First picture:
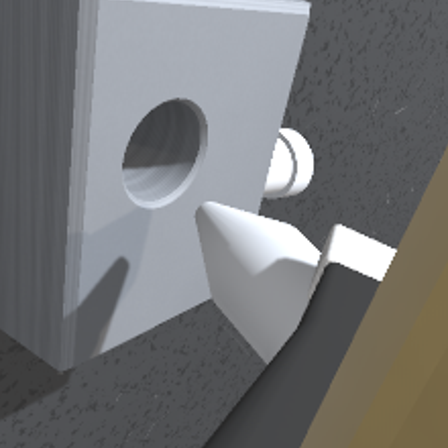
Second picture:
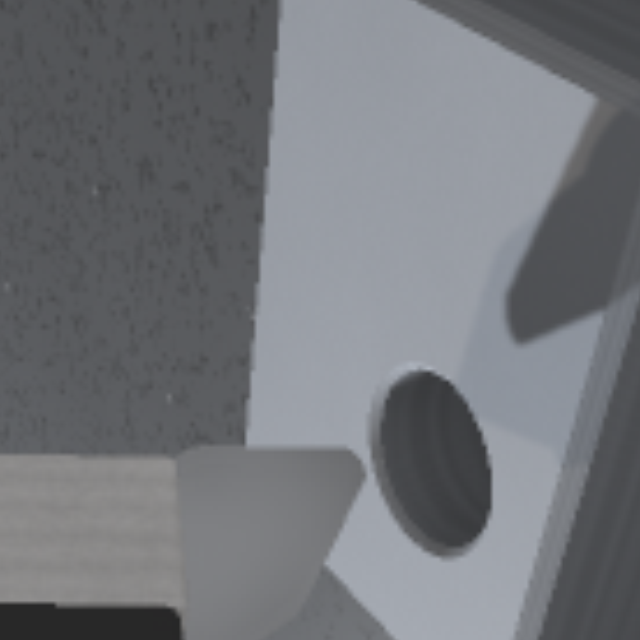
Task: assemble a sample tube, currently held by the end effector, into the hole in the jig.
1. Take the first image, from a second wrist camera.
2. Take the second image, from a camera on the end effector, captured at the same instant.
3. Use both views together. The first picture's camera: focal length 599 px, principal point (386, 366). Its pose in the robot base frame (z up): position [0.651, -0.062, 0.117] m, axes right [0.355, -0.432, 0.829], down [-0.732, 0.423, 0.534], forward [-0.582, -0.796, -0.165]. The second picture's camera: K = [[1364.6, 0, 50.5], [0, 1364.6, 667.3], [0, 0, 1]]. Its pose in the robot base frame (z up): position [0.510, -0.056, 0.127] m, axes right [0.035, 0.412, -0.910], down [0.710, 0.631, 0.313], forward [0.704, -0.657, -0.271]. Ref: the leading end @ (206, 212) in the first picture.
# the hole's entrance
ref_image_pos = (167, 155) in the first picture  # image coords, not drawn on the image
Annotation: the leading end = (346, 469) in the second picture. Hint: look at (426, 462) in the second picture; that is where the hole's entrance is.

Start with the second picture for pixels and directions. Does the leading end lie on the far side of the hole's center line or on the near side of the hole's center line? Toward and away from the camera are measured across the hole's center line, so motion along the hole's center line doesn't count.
near side
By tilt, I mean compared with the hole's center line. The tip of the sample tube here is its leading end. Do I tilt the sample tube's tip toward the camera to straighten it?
Yes.
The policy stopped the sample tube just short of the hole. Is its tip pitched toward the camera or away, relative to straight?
Its tip is pitched away from the camera.
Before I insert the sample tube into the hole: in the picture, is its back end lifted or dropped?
Dropped
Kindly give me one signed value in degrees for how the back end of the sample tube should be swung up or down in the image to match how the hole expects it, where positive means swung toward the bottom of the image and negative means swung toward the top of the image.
-10.3°
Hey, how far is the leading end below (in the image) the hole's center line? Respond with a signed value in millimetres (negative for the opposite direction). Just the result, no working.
-2
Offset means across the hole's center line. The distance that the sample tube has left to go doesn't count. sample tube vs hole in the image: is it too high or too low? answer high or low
high
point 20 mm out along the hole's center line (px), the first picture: (252, 208)
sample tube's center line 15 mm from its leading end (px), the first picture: (251, 261)
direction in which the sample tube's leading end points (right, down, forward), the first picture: [-0.64, -0.67, 0.38]
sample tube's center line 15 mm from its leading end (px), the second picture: (248, 529)
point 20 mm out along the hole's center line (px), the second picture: (266, 514)
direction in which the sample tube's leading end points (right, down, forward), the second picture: [0.74, -0.46, 0.49]
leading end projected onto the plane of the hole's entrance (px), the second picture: (446, 437)
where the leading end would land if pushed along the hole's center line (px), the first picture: (155, 180)
